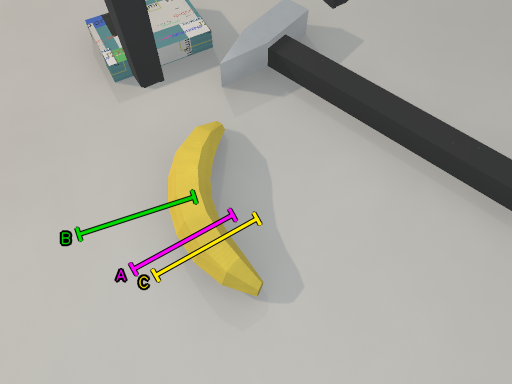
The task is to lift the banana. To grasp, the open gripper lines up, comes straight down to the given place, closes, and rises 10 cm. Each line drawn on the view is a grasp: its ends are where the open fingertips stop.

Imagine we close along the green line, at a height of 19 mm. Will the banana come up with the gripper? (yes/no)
no
